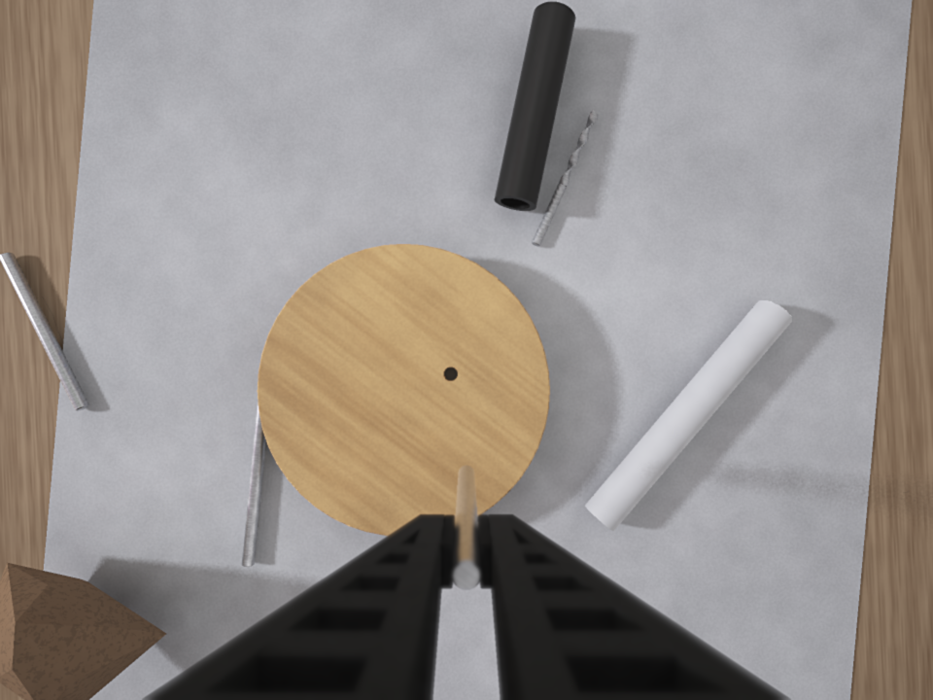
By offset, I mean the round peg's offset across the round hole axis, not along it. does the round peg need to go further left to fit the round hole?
yes
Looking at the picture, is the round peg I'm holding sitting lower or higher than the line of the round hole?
lower
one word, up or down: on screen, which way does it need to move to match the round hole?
up
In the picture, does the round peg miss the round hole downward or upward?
It misses downward in the picture.
